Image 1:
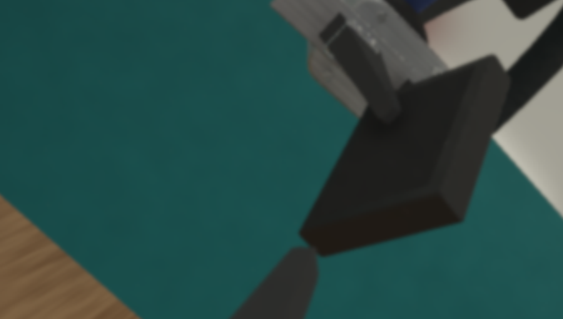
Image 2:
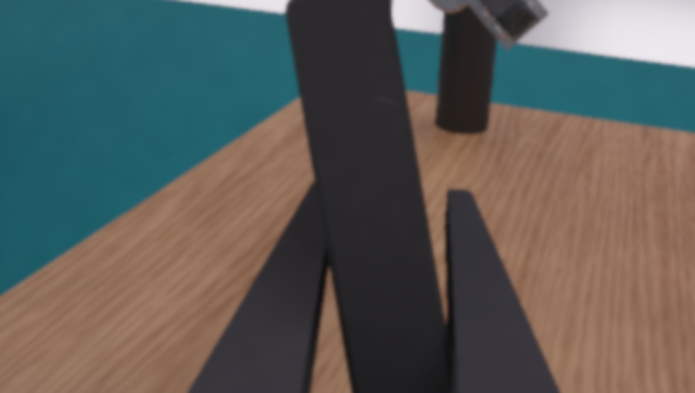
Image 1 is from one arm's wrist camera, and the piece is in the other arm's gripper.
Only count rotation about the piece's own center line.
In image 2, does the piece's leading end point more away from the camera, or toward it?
away
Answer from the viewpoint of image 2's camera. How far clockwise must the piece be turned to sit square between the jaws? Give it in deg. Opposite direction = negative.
13
